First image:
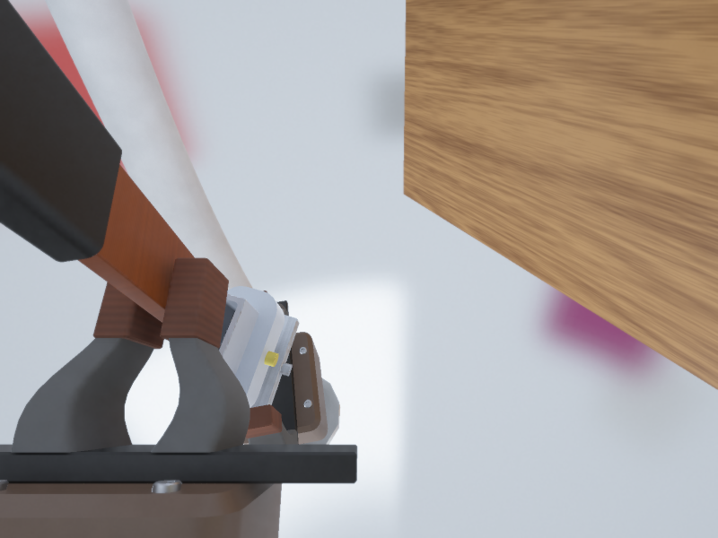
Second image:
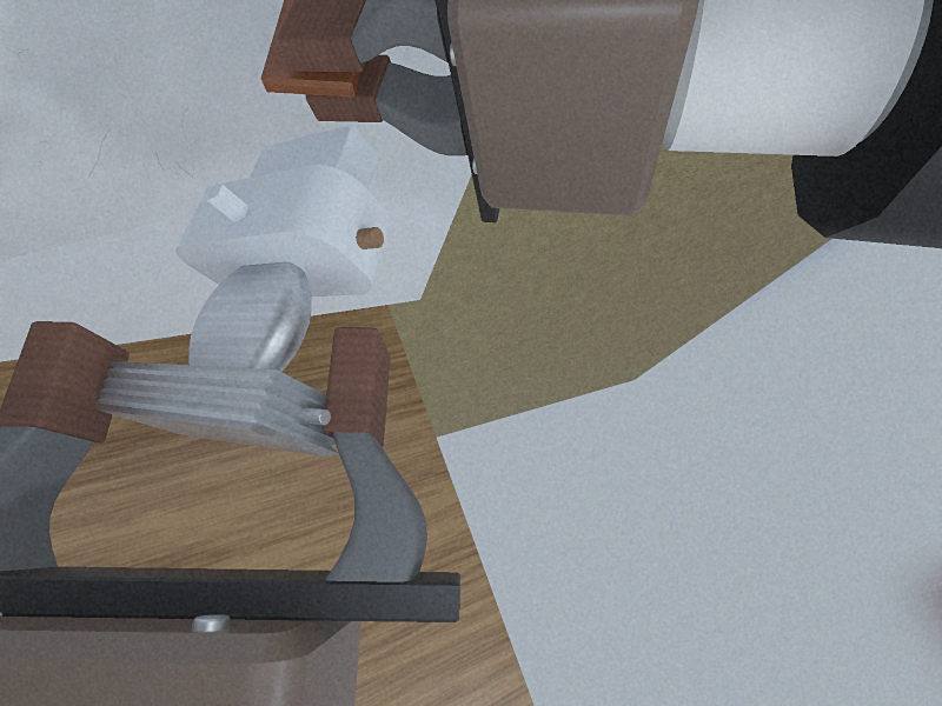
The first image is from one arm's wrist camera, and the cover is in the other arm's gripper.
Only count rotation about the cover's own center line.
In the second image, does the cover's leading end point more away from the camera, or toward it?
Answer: away
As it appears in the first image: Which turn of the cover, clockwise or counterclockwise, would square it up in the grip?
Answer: counterclockwise
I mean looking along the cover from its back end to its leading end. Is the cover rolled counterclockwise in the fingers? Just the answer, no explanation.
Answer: yes
